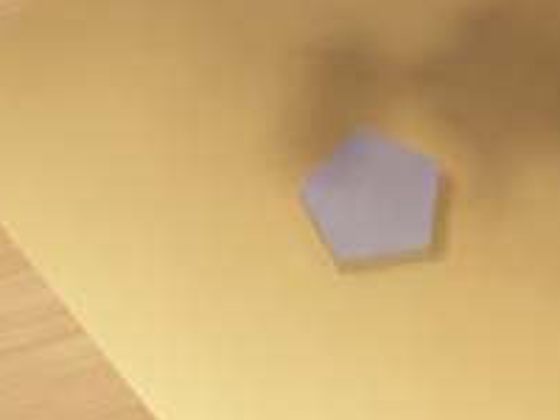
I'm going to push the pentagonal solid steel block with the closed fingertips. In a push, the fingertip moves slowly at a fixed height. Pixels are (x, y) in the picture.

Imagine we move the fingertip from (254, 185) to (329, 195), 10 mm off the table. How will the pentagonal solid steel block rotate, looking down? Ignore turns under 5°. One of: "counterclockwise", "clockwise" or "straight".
straight
